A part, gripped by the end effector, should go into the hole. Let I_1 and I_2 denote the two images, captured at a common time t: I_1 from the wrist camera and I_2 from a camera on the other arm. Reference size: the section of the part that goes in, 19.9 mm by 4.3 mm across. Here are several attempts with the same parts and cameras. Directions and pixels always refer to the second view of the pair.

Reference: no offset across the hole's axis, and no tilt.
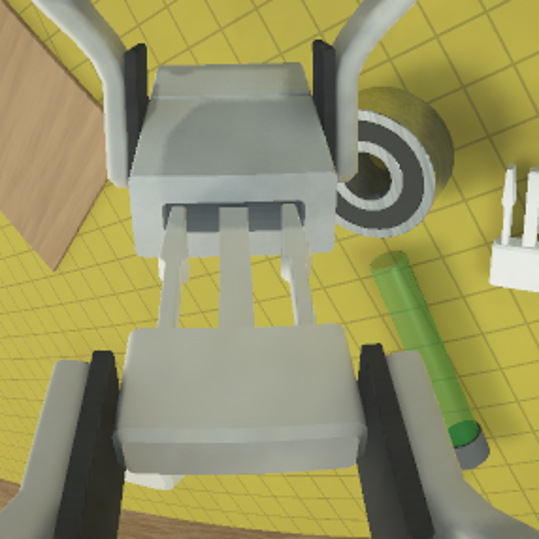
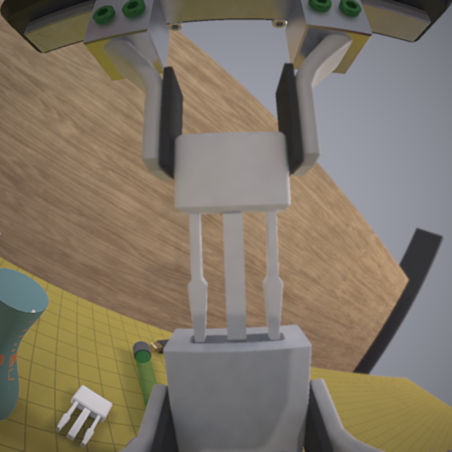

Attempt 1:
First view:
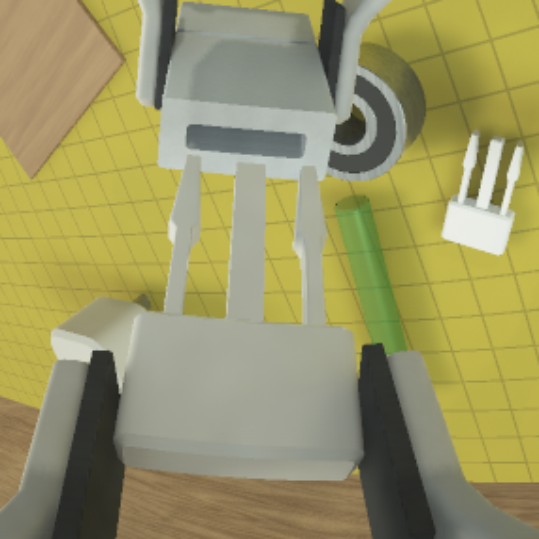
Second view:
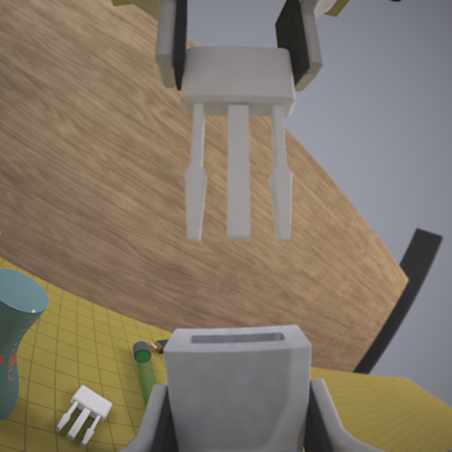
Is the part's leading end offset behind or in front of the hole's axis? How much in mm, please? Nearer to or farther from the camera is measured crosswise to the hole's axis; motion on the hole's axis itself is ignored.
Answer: In front, 8.5 mm
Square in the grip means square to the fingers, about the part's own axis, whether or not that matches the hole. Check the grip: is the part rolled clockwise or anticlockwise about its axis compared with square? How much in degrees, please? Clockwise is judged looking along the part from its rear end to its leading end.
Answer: Clockwise, 6.1°
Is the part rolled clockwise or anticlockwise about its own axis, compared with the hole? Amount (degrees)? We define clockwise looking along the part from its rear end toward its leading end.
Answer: Anticlockwise, 1.0°
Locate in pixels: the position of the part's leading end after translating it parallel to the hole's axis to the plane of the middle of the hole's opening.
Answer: (242, 354)
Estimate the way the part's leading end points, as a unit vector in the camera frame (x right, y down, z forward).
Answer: [0.00, 0.98, -0.17]

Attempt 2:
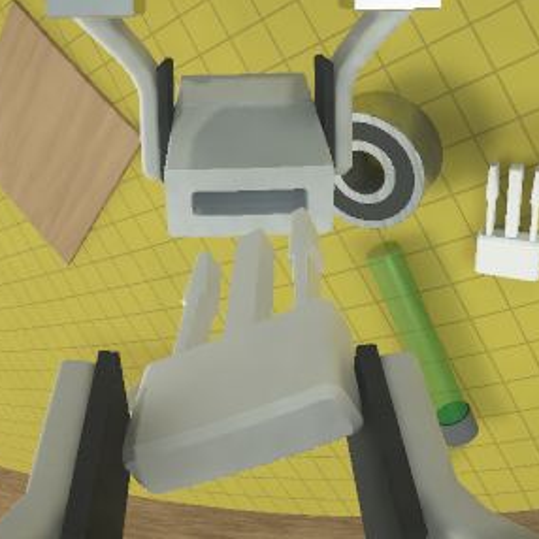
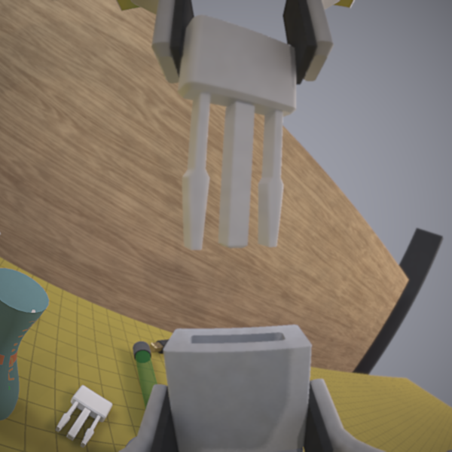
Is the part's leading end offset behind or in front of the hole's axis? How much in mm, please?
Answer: In front, 5.6 mm
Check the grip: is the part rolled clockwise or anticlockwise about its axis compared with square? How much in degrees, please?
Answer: Anticlockwise, 27.6°
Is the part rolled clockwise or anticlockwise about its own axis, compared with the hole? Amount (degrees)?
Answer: Anticlockwise, 27.9°
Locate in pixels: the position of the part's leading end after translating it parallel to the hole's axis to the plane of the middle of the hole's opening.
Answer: (236, 348)
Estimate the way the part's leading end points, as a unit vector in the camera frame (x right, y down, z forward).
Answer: [-0.05, 0.99, 0.09]

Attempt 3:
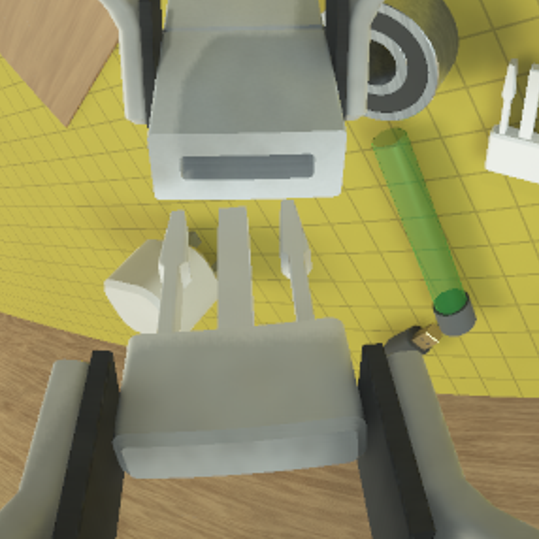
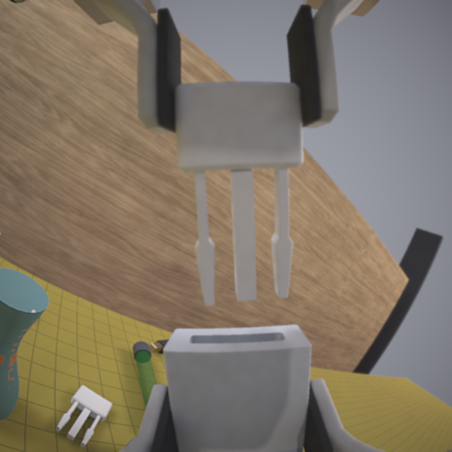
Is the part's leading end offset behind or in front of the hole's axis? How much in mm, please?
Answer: Behind, 1.6 mm
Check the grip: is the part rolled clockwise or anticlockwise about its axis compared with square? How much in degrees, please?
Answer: Anticlockwise, 5.1°
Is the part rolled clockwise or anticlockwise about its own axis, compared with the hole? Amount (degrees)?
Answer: Anticlockwise, 5.1°
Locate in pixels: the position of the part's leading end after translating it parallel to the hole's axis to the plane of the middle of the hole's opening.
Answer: (246, 335)
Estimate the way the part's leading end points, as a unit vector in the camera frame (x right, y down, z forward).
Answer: [0.04, 0.97, 0.23]
